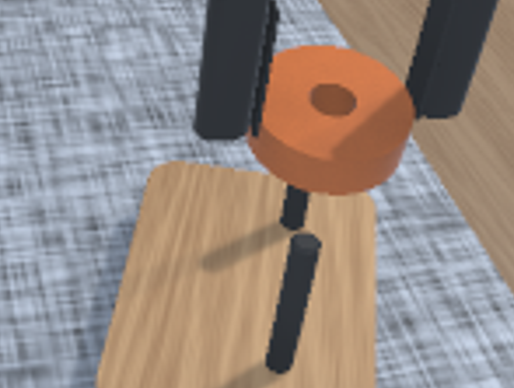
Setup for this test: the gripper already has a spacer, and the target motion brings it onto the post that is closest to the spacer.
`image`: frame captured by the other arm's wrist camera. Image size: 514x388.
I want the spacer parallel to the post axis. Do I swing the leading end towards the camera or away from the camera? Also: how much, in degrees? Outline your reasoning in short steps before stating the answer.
If it were straight, the spacer would be seen about 53° from end-on
It's seen about 46° from end-on
Its tail end leans 53 - 46 = 7° towards the camera, so its leading end points away from the camera
Answer: towards, 7°
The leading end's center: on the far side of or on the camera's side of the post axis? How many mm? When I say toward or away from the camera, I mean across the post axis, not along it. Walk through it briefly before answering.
Leading end at [324, 134], post at [306, 240]
Gap along the axis ≈ 40.3 mm
Pushed straight on, it lands at [301, 249]
Its miss has a component of 9.7 px towards the camera
Scale that way ≈ 2.45 px/mm
Offset = 9.7 / 2.45 = 4.0 mm
Answer: camera's side, 4.0 mm
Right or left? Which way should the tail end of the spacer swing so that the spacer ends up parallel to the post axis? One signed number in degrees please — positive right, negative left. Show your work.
Leading end at [324, 134]
10 mm back along its center line: [331, 106]
If it were straight, that would be at [330, 102]
The difference has a component of 1.5 px right
At about 4.03 px/mm, that's 1.5 / 4.03 = 0.4 mm
Its tail end leans asin(0.4 / 10) = 2° that way, so its leading end points left
Answer: -2
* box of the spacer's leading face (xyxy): [244, 79, 402, 195]
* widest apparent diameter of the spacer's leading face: 161 px
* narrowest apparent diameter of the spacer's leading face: 113 px
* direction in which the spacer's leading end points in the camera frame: [0.00, 0.70, 0.71]
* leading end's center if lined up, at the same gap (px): [329, 126]
